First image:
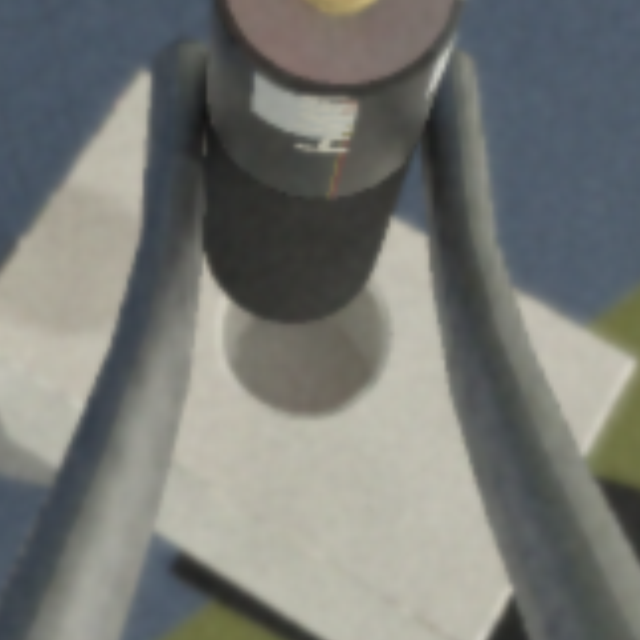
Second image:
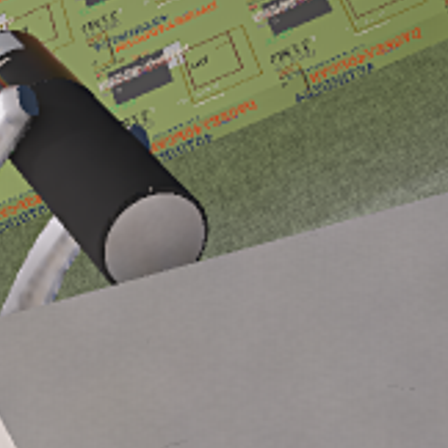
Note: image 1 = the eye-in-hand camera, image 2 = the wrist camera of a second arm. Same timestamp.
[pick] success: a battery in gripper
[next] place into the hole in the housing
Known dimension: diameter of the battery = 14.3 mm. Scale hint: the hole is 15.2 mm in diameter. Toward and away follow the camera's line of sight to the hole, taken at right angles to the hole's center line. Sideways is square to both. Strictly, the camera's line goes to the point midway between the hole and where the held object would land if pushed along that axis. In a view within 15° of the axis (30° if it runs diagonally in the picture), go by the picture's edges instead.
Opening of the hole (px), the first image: [303, 331]
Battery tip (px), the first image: [290, 237]
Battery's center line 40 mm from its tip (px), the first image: [326, 45]
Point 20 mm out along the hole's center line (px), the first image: [311, 266]
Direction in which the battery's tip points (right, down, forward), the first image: [-0.04, 0.37, 0.93]
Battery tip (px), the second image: [155, 243]
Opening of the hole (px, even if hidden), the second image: [236, 365]
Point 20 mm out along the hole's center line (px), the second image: [160, 269]
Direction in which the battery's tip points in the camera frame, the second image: [0.49, 0.60, -0.64]
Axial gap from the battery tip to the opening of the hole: 26.2 mm
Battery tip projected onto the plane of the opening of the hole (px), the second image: [253, 364]
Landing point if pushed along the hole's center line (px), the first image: [282, 325]

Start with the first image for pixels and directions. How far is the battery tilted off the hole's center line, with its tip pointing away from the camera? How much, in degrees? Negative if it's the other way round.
1

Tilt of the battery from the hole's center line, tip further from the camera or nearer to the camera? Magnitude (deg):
Further, 1 degree
